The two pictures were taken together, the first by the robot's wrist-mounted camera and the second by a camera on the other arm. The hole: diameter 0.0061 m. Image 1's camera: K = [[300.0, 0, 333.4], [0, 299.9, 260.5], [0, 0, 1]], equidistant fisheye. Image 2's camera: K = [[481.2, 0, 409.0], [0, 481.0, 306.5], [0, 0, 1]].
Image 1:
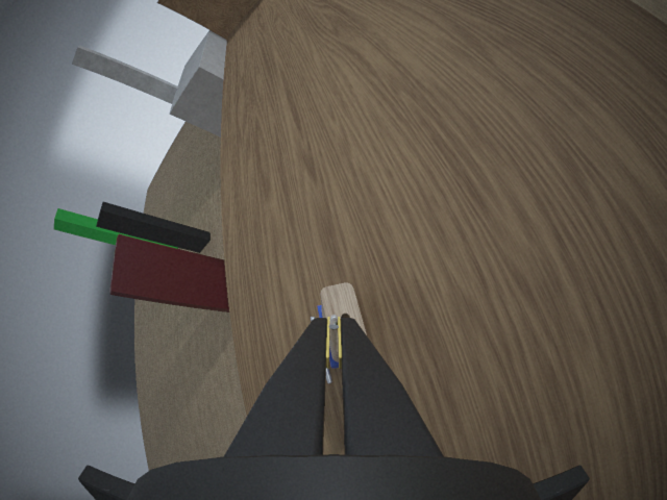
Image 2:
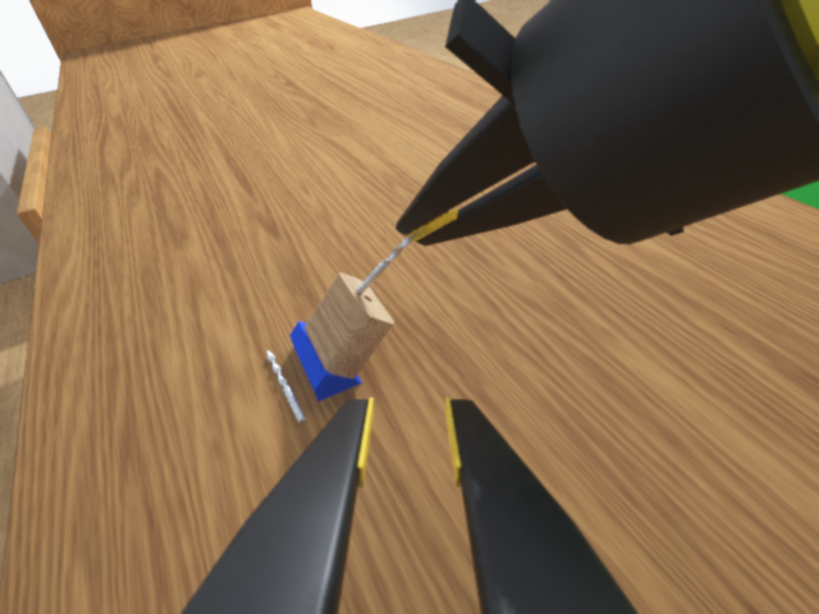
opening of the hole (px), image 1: [345, 317]
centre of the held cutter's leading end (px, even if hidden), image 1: [333, 318]
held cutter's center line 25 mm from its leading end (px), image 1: [333, 320]
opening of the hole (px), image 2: [368, 298]
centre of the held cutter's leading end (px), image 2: [358, 292]
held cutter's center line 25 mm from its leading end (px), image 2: [382, 266]
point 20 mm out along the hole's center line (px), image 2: [386, 271]
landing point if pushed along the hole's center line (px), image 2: [357, 293]
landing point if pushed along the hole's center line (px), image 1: [333, 318]
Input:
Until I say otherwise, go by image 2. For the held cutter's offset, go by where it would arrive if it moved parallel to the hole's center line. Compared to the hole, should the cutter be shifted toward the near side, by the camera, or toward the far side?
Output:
Toward the far side, 3.9 mm.
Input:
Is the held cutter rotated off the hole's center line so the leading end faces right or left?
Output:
left
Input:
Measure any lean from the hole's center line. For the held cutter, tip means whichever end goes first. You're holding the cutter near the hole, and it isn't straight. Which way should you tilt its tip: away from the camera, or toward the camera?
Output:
toward
